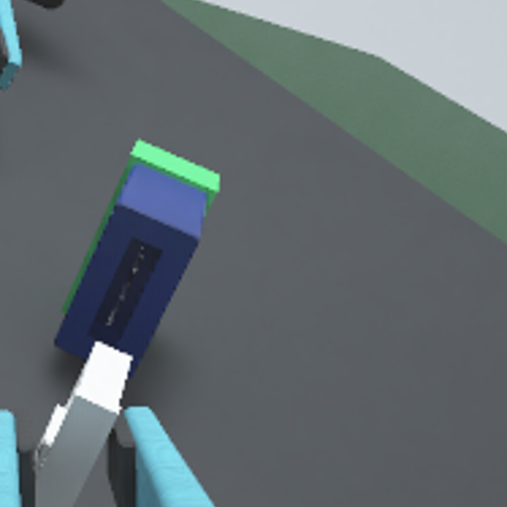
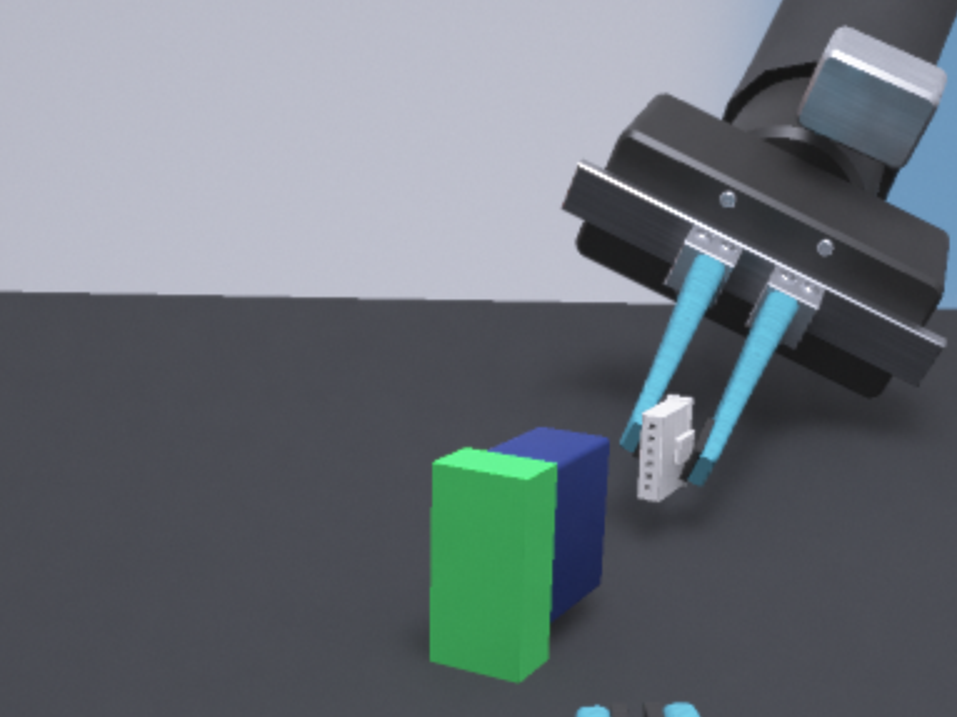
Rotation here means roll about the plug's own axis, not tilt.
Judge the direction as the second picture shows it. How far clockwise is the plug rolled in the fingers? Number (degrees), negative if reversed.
-23
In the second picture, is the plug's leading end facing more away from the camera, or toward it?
toward
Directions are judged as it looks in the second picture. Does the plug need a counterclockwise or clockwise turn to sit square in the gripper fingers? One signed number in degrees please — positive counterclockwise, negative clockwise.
-23
